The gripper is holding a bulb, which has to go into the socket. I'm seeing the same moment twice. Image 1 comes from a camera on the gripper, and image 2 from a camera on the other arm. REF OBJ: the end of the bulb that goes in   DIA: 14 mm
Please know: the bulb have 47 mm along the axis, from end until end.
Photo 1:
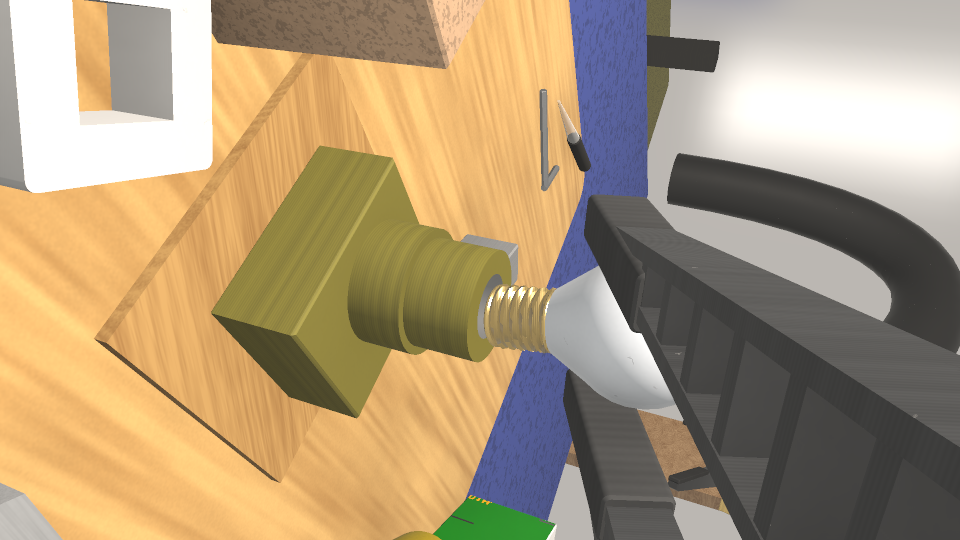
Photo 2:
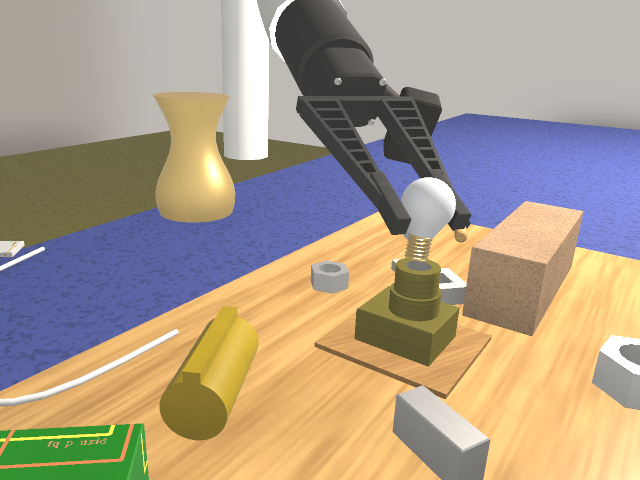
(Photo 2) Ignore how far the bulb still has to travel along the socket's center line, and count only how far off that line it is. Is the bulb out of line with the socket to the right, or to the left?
left
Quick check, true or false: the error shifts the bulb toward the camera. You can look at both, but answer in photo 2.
False
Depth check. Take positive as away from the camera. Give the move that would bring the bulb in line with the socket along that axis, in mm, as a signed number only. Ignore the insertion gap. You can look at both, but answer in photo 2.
-3.1
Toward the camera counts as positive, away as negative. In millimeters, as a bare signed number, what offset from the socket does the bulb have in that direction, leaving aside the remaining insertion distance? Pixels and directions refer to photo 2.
-3.1
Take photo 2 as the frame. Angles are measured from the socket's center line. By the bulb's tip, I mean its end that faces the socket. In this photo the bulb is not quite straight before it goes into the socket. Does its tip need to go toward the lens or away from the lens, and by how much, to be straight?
Away from the lens, 9.2°
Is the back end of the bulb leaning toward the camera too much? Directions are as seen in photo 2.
No
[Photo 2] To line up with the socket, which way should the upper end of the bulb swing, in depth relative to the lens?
Toward the lens
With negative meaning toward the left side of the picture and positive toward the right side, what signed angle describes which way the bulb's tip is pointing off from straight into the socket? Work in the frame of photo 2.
-6.3°
